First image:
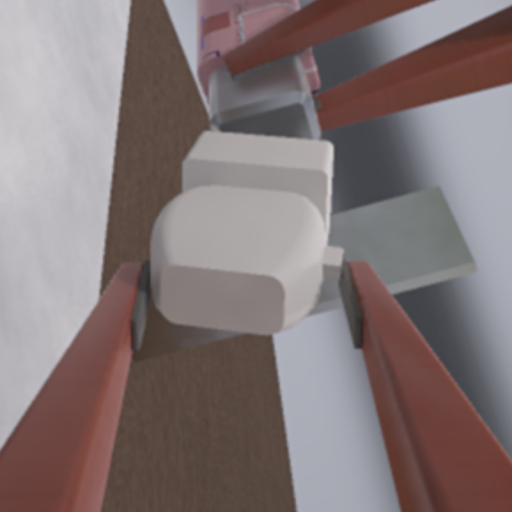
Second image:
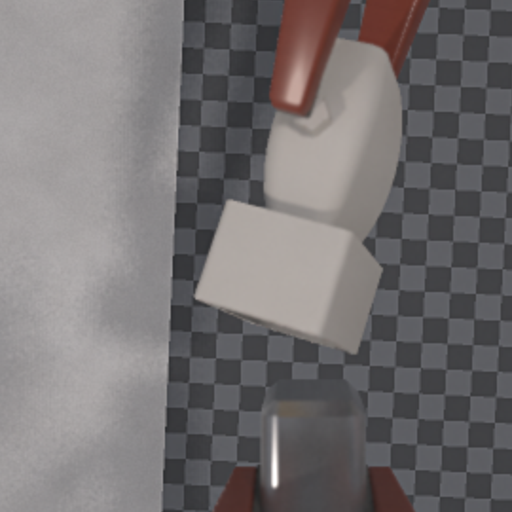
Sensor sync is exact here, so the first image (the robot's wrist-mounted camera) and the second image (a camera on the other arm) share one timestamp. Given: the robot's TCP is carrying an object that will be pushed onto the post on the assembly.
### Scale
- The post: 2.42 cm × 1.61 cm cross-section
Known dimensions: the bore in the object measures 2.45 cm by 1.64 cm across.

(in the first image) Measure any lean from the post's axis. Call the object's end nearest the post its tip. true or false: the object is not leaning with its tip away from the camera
false
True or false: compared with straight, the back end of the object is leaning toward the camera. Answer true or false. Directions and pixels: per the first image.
true
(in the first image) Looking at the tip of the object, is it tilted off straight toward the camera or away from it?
Away
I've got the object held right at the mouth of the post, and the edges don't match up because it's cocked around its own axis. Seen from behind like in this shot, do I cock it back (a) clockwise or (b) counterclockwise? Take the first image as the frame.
b
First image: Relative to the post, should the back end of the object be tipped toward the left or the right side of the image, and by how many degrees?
Toward the right side, 11 degrees
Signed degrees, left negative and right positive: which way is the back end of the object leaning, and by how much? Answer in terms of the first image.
-11°
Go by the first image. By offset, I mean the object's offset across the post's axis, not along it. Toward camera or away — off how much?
5.8 mm away from the camera.
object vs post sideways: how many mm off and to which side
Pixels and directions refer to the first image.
1.8 mm, left
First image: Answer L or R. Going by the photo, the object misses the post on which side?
L
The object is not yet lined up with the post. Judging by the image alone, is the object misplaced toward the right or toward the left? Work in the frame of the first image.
Toward the left
